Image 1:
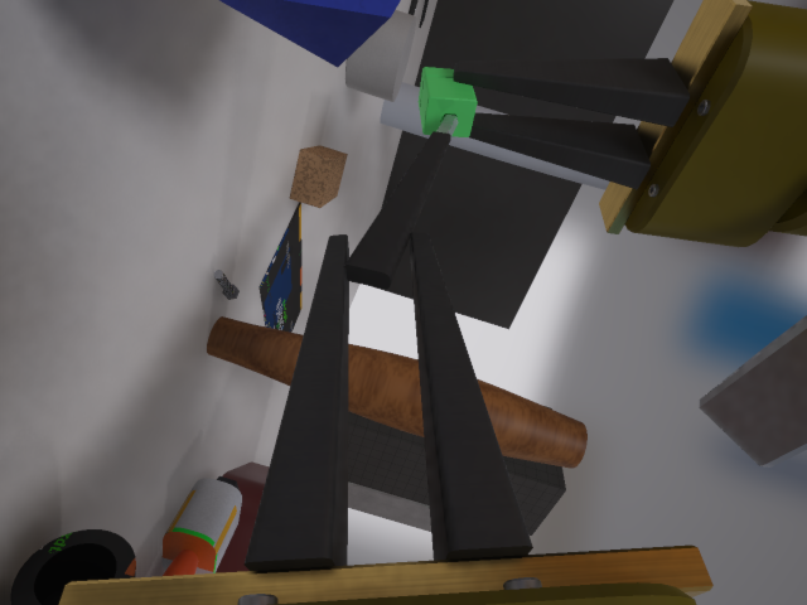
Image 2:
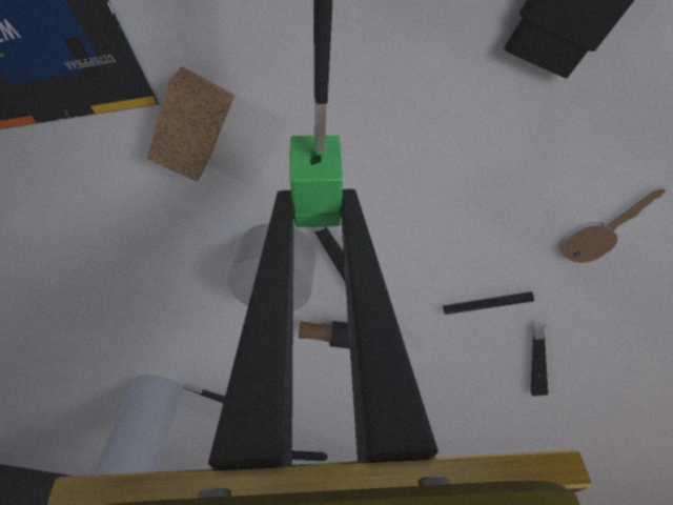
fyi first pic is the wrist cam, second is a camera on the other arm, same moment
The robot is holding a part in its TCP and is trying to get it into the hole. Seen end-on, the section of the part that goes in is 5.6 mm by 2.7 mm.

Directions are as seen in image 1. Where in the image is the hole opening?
[449, 118]

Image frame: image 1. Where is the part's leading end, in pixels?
[451, 118]

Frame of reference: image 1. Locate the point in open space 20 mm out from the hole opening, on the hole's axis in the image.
[456, 150]

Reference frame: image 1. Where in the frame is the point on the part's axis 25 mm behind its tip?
[432, 152]

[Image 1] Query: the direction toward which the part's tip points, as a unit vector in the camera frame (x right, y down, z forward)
[0.30, -0.68, 0.67]

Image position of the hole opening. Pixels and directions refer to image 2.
[315, 156]

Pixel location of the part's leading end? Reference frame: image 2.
[319, 150]

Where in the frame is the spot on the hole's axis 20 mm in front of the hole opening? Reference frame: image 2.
[313, 97]

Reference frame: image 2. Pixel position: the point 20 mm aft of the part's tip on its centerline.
[321, 75]

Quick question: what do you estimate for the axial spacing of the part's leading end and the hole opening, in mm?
2.1 mm

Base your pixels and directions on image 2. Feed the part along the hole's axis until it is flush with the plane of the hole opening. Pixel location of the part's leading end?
[319, 156]

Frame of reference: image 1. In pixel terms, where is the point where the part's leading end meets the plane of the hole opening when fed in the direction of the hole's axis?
[450, 115]

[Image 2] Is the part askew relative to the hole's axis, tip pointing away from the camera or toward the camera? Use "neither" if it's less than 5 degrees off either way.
Toward

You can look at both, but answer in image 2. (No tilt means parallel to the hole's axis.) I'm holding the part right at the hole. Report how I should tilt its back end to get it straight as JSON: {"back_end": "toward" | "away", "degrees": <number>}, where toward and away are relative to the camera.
{"back_end": "toward", "degrees": 21}

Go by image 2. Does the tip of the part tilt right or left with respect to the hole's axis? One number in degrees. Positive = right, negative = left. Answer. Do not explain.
-2

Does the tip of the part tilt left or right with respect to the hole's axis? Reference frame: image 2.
Left

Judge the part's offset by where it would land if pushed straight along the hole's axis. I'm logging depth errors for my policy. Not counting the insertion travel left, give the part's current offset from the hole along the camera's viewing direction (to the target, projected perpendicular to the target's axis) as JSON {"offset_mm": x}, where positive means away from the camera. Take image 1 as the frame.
{"offset_mm": -1.1}

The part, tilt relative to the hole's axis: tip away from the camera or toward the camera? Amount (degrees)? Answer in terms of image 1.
Away, 10 degrees
